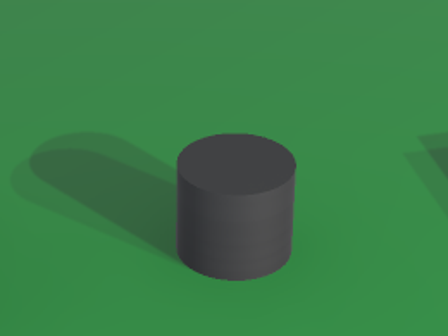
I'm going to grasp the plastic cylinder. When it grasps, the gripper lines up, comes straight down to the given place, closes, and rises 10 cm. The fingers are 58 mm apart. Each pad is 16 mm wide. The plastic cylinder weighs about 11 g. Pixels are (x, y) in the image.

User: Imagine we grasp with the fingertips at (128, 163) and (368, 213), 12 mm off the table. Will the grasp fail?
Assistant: No
